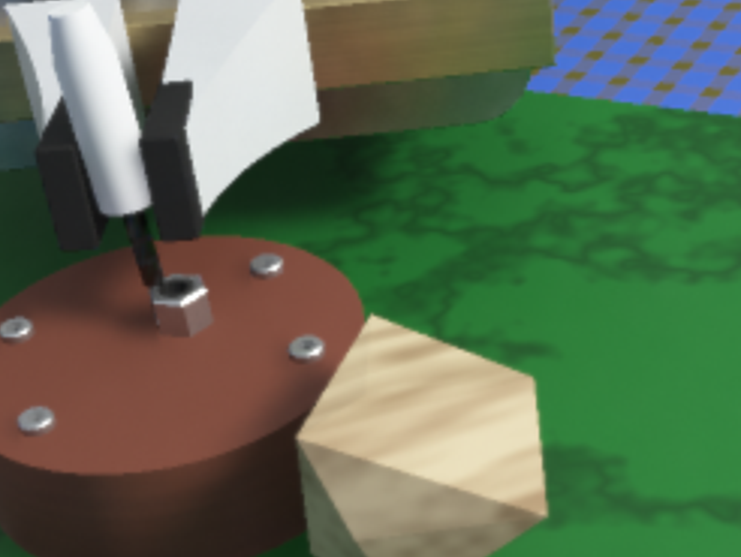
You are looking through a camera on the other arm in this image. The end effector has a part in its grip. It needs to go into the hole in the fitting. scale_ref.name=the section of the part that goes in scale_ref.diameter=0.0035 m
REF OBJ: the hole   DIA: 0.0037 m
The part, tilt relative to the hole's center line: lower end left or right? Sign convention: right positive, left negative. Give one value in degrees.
3
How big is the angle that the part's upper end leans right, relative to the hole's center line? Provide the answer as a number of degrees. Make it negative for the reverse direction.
-3
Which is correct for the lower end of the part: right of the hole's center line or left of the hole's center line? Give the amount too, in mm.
left, 3.1 mm
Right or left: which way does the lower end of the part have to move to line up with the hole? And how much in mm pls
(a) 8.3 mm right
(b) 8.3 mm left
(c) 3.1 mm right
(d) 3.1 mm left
c
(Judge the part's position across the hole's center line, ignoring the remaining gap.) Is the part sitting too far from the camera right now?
Yes
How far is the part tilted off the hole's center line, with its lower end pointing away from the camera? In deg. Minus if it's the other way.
-6
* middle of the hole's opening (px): [176, 287]
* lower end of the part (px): [155, 284]
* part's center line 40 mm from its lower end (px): [75, 31]
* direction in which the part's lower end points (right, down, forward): [0.20, 0.80, 0.57]
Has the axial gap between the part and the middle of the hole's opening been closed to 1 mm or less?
yes
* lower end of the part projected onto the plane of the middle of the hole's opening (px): [155, 286]
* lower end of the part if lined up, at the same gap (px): [176, 286]
